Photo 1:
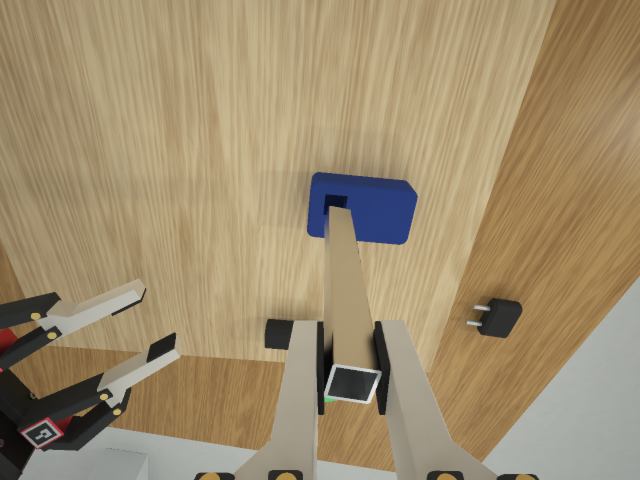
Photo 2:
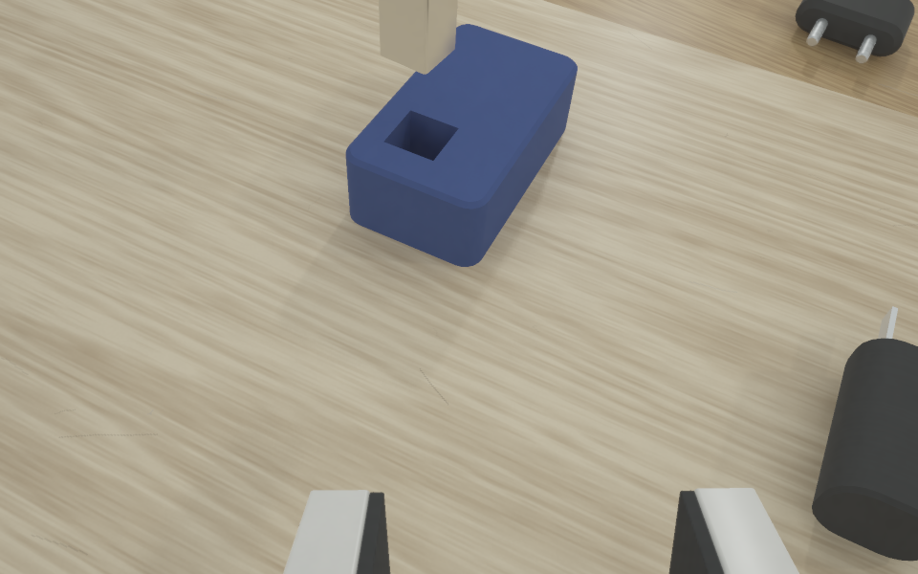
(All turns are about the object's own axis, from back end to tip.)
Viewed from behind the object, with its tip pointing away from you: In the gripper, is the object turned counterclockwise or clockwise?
clockwise
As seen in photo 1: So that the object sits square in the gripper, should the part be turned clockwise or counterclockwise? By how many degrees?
12 deg counterclockwise
